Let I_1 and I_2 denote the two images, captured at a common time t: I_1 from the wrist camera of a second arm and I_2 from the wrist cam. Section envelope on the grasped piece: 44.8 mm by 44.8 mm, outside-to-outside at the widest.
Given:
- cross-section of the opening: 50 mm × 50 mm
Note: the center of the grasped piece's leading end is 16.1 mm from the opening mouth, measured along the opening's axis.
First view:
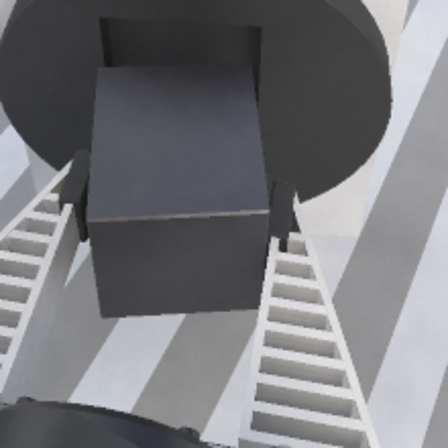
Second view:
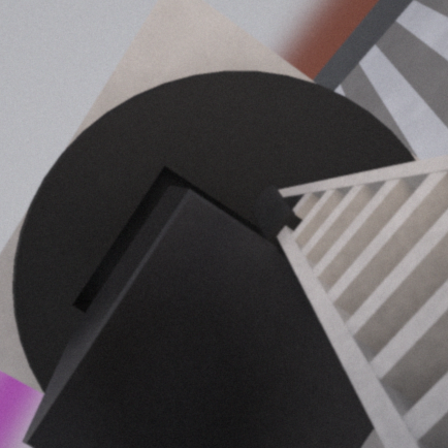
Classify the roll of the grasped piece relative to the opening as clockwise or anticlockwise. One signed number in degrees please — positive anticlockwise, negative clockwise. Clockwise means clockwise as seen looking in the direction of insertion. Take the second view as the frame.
0
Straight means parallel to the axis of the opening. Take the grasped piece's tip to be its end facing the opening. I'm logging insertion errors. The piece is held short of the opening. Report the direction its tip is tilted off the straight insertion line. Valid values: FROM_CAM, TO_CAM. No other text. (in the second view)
FROM_CAM
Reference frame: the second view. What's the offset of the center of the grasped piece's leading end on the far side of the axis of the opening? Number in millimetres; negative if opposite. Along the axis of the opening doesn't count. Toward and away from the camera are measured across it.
0.0
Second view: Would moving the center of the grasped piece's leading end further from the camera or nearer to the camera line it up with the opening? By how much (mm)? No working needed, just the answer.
0.0 mm
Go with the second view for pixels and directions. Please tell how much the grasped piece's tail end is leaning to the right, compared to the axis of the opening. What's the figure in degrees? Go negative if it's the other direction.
3
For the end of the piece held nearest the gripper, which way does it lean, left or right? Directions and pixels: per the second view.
right
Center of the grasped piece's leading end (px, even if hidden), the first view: (176, 115)
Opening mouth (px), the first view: (182, 77)
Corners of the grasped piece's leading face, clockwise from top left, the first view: (100, 67), (248, 62), (244, 158), (110, 164)
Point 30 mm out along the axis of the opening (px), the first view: (171, 151)
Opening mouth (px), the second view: (188, 281)
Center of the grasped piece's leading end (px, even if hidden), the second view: (193, 303)
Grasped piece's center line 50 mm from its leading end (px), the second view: (226, 383)
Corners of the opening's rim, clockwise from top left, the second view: (164, 165), (304, 257), (209, 386), (71, 305)
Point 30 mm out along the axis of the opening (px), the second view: (196, 326)
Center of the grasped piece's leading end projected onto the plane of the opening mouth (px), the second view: (188, 281)
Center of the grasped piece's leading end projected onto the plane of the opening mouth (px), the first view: (182, 77)
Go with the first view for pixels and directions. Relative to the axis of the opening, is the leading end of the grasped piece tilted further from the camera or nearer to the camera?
Further
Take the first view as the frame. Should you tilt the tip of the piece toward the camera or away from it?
toward
